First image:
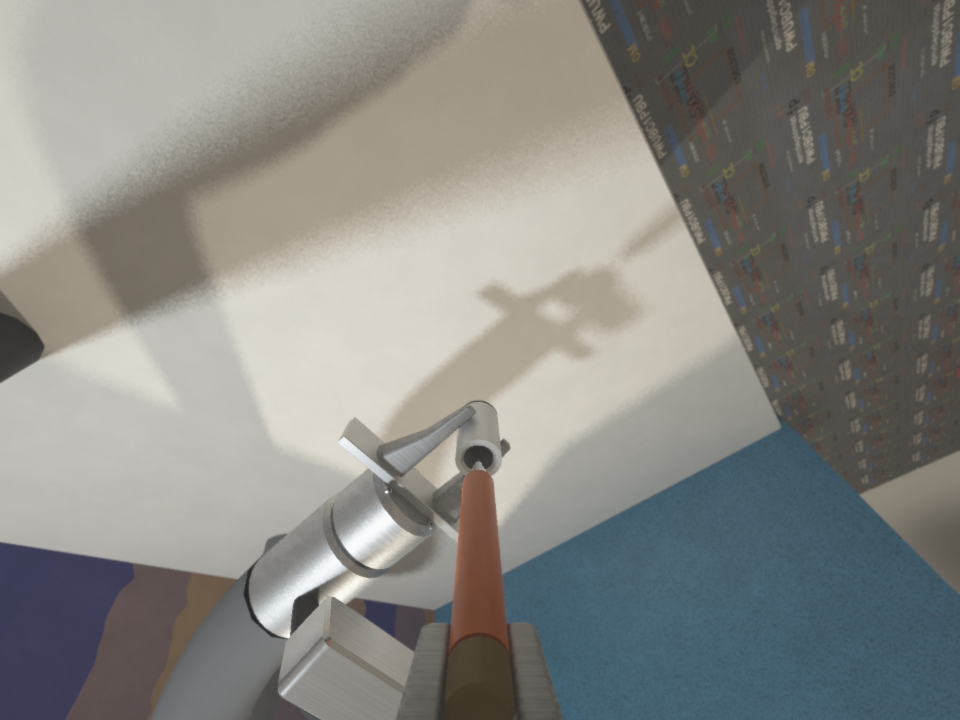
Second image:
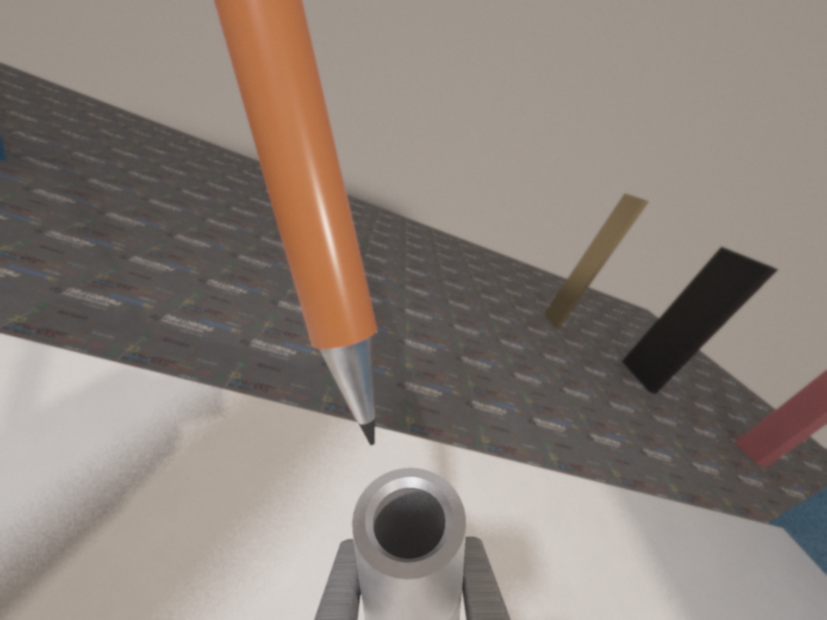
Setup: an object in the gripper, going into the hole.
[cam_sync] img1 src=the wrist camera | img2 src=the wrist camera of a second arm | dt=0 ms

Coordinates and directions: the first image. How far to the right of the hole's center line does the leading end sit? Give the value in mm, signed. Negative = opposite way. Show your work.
Leading end at (478, 460), hole at (478, 459)
Gap along the axis ≈ 14.5 mm
Pushed straight in, it lands at (478, 443)
Its miss has a component of 0.4 px to the left
Scale that way ≈ 1.89 px/mm
Offset = 0.4 / 1.89 = 0.2 mm
So: -0.2
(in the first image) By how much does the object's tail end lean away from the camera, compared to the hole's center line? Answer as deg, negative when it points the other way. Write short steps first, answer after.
If it were straight, the object would be seen about 35° from end-on
It's seen about 23° from end-on
Its tail end leans 35 - 23 = 12° nearer to the camera, so its leading end points further from the camera
So: -12
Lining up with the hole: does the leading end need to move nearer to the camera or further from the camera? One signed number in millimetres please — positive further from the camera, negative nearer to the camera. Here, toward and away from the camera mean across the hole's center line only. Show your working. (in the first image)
The first image: leading end at (478, 460), hole at (478, 459)
The second image: leading end at (372, 443), hole at (409, 514)
Let g be the gap along the axis, d the offset away from the first image's camera, and s the offset to the right in the first image
s ≈ -0.2 mm
In the first image it looks 0.1 mm out along the axis: 0.58 g + 0.82 d = 0.1
In the second image it looks 13.8 mm out along the axis: 0.57 g - 0.56 d + 0.6 s = 13.8
Solving: g = 14.5 mm, d = -10.1 mm
So: 10.1
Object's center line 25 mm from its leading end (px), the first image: (478, 483)
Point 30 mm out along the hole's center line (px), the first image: (478, 498)
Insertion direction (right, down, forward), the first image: [0.00, -0.35, 0.94]
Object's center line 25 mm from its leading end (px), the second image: (345, 339)
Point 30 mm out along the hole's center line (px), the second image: (405, 406)
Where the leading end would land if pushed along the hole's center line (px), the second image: (376, 489)
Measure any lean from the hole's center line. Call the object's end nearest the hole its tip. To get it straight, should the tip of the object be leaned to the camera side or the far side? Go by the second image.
Lean it 9° to the far side.
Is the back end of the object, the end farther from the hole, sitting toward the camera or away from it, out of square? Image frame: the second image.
Away from it
